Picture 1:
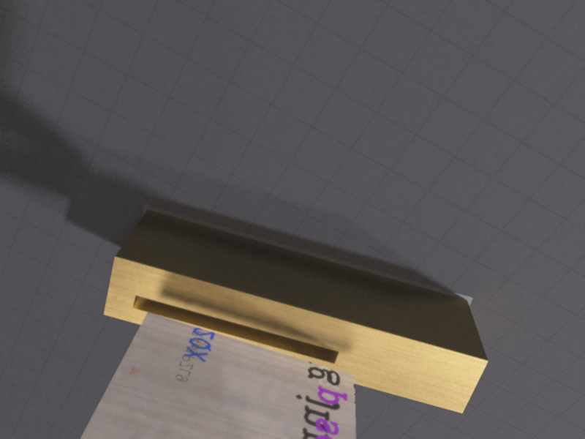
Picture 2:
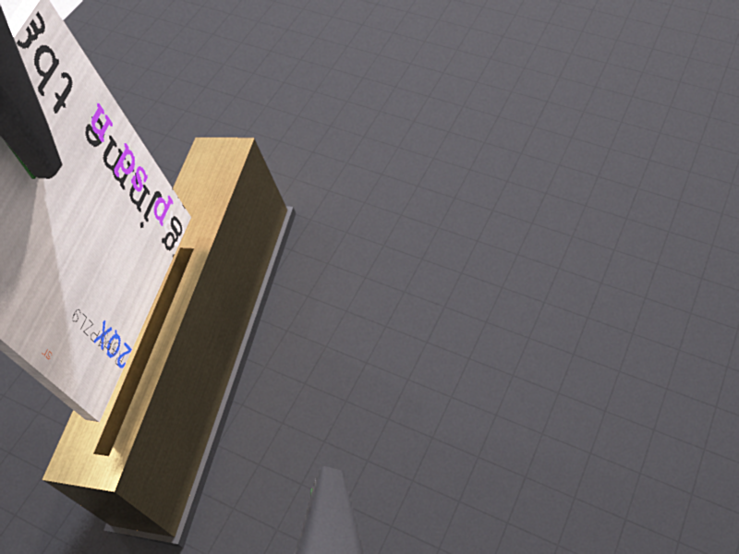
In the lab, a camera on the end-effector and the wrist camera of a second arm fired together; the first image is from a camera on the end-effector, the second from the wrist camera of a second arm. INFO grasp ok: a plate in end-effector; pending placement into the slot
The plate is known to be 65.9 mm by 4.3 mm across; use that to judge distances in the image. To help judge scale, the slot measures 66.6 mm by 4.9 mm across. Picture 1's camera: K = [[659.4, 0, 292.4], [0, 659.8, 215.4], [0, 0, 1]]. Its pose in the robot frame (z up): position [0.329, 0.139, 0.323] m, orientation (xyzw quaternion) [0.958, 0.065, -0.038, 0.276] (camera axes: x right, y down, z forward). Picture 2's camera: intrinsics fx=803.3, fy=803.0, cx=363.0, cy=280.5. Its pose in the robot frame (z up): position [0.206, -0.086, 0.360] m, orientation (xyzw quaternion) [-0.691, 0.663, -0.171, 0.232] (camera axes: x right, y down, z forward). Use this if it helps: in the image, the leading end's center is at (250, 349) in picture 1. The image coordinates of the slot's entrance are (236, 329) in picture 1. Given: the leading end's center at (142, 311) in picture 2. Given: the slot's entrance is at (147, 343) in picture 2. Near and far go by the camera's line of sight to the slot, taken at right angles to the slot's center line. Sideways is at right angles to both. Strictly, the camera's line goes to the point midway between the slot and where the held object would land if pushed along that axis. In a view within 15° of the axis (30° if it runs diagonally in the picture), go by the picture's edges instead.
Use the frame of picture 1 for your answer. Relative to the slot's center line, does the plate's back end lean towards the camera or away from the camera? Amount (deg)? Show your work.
If it were straight, the plate would be seen about 35° from end-on
It's seen about 35° from end-on
Its back end leans 35 - 35 = 0°
=> 0 degrees
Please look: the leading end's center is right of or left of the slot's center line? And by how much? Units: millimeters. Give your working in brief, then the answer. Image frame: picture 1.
Leading end at (250, 349), slot at (236, 329)
Gap along the axis ≈ 7.9 mm
Pushed straight in, it lands at (253, 334)
Its miss has a component of 17.7 px right
Scale that way ≈ 3.16 px/mm
Offset = 17.7 / 3.16 = 5.6 mm
=> right, 5.6 mm
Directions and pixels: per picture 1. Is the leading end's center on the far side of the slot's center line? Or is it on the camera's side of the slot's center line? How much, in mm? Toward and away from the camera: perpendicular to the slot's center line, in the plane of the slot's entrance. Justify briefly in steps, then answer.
Picture 1: leading end at (250, 349), slot at (236, 329)
Picture 2: leading end at (142, 311), slot at (147, 343)
Let g be the gap along the axis, d the offset away from picture 1's camera, and s the offset to the right in picture 1
s ≈ 5.6 mm
In picture 1 it looks 4.6 mm out along the axis: 0.56 g + 0.83 d - 0.02 s = 4.6
In picture 2 it looks 7.6 mm out along the axis: 0.66 g - 0.59 d + 0.47 s = 7.6
Solving: g = 7.9 mm, d = 0.4 mm
=> far side, 0.4 mm
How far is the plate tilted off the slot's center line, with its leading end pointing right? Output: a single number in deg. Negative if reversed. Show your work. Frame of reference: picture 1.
Leading end at (250, 349)
30 mm back along its center line: (235, 413)
If it were straight, that would be at (235, 415)
The difference has a component of 0.9 px left
At about 3.79 px/mm, that's 0.9 / 3.79 = 0.2 mm
Its back end leans asin(0.2 / 30) = 0° that way
=> 0
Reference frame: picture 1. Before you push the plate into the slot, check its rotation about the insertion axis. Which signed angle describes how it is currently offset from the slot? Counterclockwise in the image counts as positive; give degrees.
-2°
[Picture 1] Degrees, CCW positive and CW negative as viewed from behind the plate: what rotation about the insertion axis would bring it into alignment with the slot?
2°
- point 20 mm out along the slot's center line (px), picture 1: (226, 368)
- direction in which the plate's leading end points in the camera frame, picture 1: [0.07, -0.38, 0.92]
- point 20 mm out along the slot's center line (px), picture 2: (113, 305)
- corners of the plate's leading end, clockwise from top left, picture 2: (178, 216), (191, 217), (99, 422), (85, 420)
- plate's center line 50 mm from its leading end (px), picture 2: (42, 195)
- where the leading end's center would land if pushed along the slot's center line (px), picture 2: (154, 326)
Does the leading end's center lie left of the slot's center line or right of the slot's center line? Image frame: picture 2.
right
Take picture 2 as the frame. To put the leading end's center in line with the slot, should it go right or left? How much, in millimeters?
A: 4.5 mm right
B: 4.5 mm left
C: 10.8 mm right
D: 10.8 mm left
B
